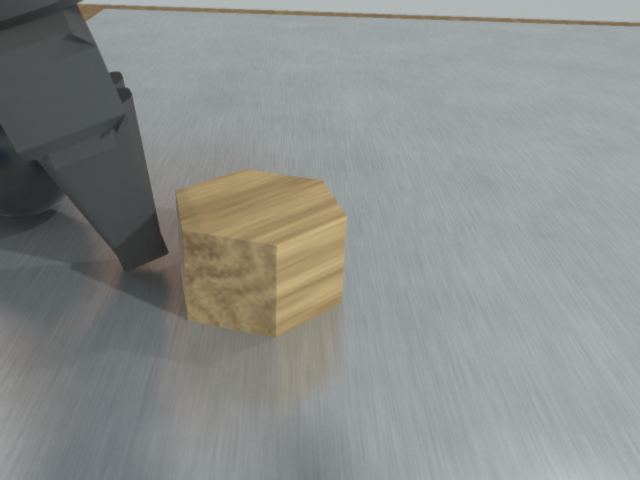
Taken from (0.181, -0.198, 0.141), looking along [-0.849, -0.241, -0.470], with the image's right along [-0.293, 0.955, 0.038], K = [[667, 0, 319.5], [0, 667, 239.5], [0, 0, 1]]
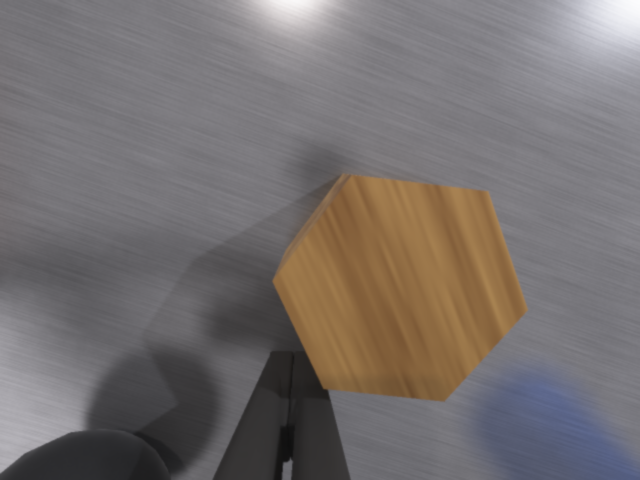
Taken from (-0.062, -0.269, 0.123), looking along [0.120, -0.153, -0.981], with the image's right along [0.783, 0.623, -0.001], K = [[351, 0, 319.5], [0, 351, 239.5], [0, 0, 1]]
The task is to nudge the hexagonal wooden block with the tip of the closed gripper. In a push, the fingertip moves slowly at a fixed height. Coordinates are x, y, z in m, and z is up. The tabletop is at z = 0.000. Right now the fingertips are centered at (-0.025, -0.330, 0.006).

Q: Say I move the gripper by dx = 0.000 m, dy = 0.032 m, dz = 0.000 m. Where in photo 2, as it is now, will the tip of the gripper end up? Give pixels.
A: (350, 303)

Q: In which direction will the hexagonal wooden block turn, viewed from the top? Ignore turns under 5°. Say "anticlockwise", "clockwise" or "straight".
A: straight

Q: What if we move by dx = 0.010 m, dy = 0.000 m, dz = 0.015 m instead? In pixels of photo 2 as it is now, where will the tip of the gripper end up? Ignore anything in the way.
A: (315, 410)
